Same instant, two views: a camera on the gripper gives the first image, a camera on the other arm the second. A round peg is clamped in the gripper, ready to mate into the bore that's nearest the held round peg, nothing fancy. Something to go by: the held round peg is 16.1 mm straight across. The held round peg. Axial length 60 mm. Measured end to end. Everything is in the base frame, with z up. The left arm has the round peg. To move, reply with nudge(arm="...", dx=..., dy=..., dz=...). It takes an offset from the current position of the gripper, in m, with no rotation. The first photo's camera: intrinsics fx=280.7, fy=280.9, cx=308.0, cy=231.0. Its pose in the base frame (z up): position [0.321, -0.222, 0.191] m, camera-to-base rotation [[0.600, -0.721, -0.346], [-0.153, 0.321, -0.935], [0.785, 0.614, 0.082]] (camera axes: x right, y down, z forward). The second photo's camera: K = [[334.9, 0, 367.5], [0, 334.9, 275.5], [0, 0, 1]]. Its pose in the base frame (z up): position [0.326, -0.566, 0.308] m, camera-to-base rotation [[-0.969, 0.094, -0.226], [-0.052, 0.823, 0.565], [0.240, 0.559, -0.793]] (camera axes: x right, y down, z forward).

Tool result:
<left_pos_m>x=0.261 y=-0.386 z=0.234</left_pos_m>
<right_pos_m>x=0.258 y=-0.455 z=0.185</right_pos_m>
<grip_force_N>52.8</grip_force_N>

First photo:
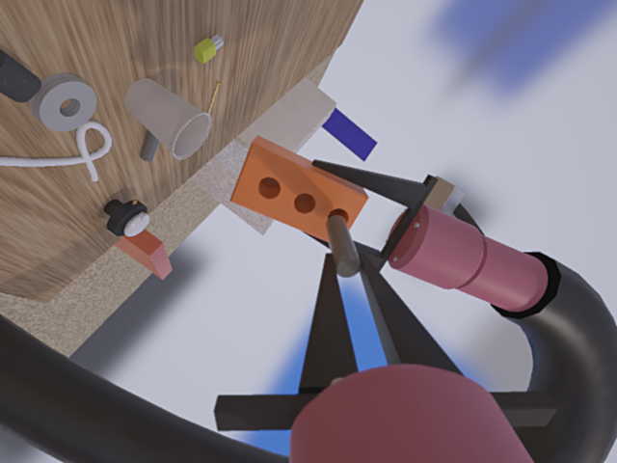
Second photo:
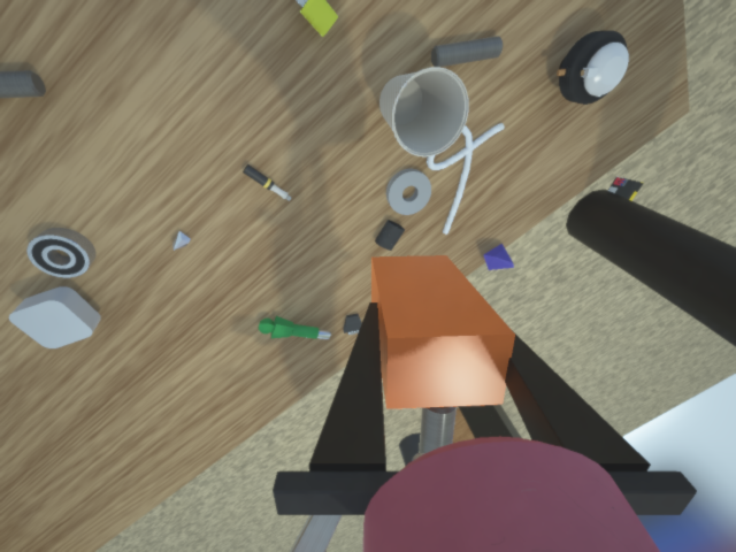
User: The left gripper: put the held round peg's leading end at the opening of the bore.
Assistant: nudge(arm="left", dx=0.002, dy=-0.009, dz=0.000)
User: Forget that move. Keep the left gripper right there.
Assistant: nudge(arm="left", dx=0.000, dy=0.000, dz=0.000)
